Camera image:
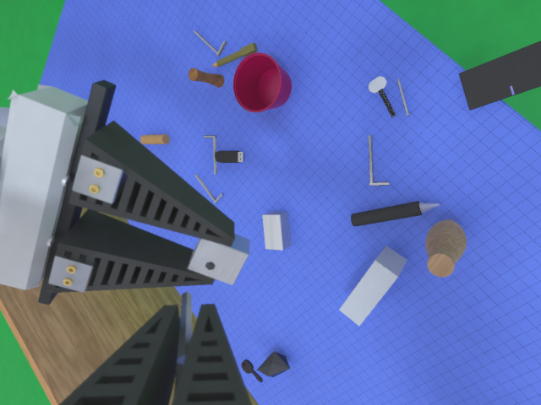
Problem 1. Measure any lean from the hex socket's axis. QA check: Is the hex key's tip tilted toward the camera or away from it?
The tip is tilted 20° away from the camera.
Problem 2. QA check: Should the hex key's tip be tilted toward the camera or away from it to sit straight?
The tip should be tilted 20° toward the camera.
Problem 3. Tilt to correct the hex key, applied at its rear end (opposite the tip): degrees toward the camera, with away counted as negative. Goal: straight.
-20°
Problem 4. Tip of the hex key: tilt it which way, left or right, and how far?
6° to the right
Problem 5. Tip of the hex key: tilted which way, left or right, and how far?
6° to the left
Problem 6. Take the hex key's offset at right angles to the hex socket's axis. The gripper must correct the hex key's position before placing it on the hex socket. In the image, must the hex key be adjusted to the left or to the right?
To the right
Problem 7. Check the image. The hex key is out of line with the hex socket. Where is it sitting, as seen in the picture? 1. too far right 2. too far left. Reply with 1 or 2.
2
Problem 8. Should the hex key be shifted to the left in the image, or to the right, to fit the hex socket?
It should be shifted to the right.
